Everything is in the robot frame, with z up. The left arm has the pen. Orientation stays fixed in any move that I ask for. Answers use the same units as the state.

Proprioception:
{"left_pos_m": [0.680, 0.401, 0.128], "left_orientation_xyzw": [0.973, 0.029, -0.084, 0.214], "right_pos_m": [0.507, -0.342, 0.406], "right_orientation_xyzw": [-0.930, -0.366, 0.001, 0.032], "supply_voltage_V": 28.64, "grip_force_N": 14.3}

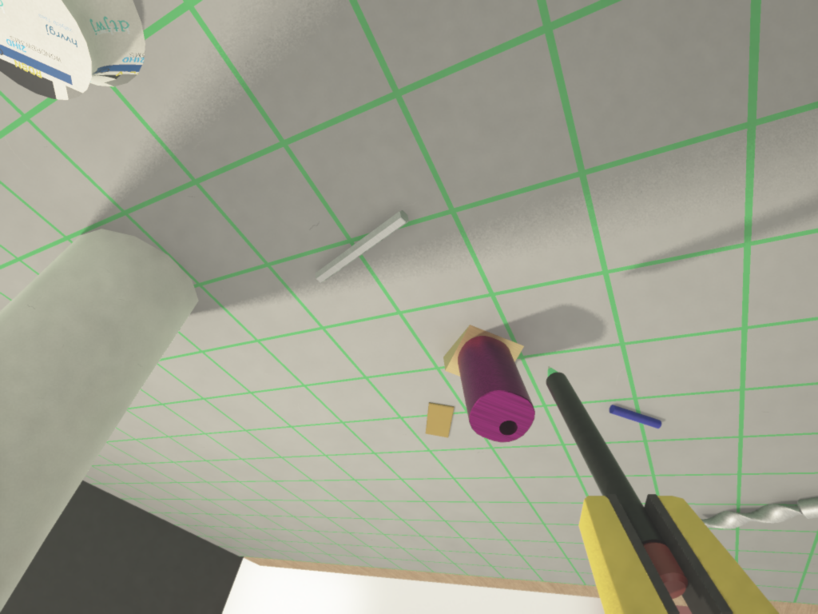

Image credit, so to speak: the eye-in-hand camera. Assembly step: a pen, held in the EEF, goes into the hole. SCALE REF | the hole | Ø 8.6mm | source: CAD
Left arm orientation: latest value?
[0.973, 0.029, -0.084, 0.214]
